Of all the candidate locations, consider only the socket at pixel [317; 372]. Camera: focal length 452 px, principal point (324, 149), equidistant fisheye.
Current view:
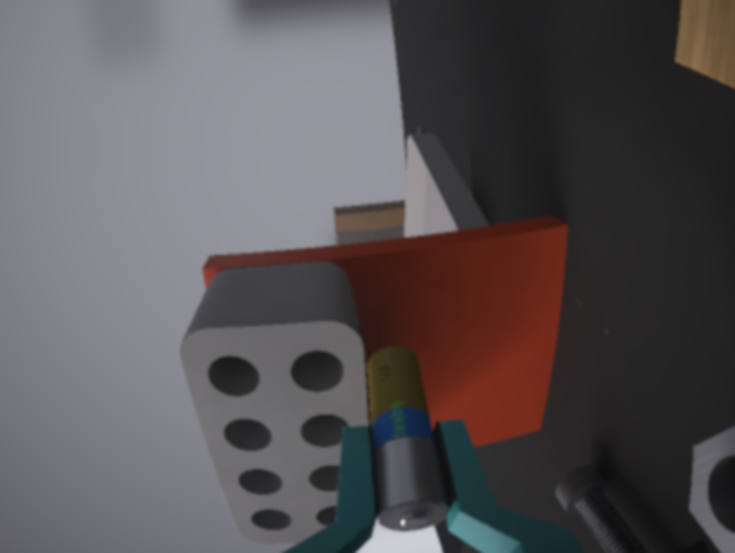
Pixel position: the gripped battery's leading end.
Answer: (392, 364)

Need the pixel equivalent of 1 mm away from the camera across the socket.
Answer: 2.8

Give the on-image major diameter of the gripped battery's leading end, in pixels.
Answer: 51 px

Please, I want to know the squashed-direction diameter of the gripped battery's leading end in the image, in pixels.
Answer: 36 px

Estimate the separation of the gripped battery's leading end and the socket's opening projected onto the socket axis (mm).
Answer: 2.0 mm

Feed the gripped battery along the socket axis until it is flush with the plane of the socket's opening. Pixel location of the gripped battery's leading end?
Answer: (391, 360)

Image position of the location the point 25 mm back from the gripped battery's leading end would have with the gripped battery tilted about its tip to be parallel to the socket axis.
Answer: (410, 421)

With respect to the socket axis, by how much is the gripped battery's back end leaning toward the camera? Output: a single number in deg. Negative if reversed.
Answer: -6.2

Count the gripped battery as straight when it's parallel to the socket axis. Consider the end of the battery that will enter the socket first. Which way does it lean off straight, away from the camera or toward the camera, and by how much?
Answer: Toward the camera, 6.2°

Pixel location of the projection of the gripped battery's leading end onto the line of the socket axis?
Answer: (317, 376)

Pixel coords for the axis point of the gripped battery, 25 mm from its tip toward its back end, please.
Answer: (402, 430)

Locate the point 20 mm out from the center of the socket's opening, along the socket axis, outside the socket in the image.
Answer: (319, 417)

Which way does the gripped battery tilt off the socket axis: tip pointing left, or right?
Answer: right

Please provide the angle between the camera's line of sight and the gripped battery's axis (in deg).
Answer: 42.6°
